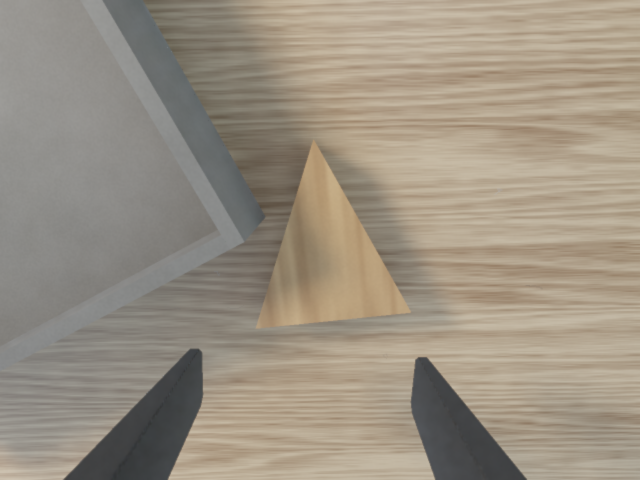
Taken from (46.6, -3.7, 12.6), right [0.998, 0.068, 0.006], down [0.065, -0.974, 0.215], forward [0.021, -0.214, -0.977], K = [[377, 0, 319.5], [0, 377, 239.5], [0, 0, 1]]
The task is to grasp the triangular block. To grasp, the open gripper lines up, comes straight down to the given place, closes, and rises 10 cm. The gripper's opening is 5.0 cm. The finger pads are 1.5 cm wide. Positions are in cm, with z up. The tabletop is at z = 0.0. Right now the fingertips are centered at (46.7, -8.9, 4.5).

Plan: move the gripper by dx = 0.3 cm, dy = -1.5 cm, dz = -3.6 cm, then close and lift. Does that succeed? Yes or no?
No

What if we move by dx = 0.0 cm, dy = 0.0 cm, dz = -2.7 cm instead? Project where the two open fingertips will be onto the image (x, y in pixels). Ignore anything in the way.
(229, 324) and (391, 330)

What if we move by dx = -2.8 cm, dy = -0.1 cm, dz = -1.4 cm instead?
(114, 344) and (299, 351)

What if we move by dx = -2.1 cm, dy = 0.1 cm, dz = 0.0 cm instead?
(112, 366) and (325, 373)

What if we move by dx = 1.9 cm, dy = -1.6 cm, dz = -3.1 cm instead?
(288, 368) and (440, 374)

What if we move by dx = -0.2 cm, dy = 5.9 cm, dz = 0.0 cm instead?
(193, 110) and (438, 122)
